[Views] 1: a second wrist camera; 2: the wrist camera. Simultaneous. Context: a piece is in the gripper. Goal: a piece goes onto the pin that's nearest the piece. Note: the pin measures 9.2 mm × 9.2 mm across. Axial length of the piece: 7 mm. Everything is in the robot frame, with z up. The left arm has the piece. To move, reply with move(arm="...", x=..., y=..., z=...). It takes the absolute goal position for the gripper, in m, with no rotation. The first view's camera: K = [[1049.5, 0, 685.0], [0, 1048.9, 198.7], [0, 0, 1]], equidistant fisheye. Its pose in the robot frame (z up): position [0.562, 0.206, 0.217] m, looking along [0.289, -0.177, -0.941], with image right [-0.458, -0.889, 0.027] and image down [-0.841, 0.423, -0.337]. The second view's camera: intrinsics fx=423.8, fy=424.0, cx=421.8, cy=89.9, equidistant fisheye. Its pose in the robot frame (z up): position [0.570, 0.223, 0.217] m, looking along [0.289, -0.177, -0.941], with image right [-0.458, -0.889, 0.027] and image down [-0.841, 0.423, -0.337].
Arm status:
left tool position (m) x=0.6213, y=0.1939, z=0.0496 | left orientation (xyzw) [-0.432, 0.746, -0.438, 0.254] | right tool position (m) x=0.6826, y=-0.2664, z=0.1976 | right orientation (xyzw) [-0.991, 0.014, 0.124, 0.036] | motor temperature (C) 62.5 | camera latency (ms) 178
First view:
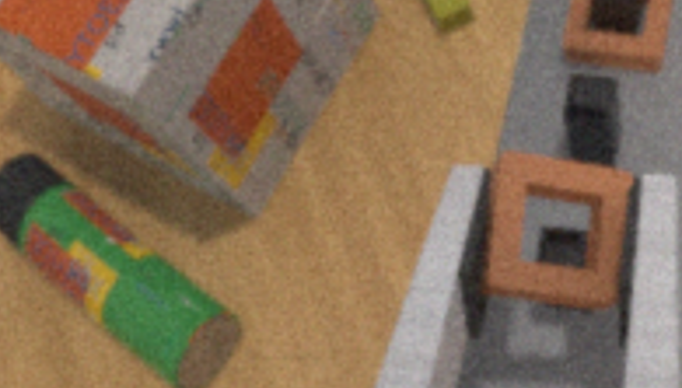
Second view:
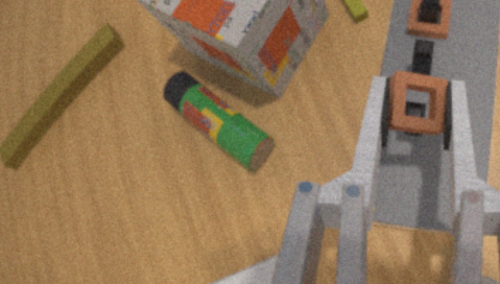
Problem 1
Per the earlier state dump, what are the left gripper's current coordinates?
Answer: x=0.6213, y=0.1939, z=0.0496
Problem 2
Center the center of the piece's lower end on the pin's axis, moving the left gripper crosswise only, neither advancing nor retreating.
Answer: move(arm="left", x=0.6235, y=0.1923, z=0.0496)
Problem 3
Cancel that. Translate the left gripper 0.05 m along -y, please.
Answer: move(arm="left", x=0.6213, y=0.1439, z=0.0496)
